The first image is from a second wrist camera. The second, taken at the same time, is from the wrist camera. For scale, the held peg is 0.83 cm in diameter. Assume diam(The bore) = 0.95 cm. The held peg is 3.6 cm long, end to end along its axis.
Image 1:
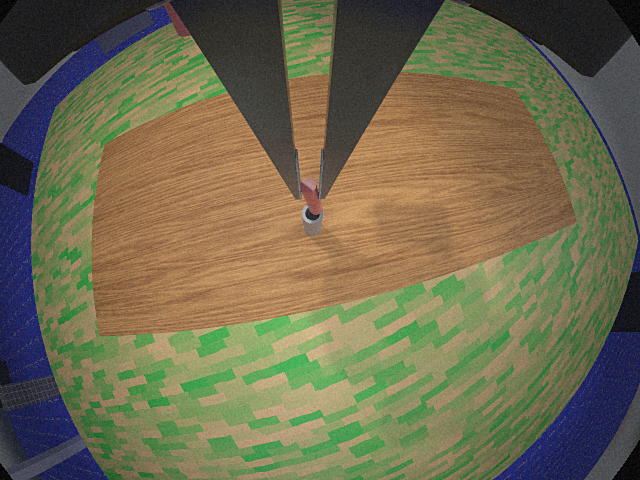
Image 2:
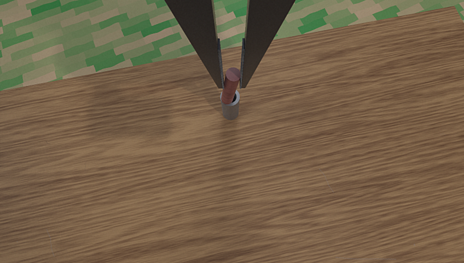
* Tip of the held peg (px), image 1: [315, 208]
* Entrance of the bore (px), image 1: [312, 213]
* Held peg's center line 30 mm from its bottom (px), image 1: [309, 190]
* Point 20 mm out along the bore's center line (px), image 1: [312, 202]
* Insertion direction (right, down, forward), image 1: [0.00, 0.19, 0.98]
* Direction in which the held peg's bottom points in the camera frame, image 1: [0.12, 0.19, 0.97]
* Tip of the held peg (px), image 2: [226, 98]
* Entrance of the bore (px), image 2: [230, 96]
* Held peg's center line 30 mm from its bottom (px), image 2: [232, 79]
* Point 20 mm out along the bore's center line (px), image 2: [229, 84]
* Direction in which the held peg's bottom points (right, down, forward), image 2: [-0.13, 0.24, 0.96]
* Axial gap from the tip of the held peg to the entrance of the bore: 2.3 mm
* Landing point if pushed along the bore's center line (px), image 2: [227, 100]
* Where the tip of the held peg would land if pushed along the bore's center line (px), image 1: [315, 209]

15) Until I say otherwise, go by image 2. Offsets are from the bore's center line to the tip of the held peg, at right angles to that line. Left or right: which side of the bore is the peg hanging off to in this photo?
left

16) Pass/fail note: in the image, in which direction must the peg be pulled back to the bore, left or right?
Right

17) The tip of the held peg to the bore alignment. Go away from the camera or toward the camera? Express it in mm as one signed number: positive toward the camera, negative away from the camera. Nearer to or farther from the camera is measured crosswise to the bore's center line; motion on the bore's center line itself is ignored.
-2.4

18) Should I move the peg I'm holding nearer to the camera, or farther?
I should move it farther.

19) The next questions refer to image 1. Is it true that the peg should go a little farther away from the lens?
No

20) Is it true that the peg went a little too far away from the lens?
Yes
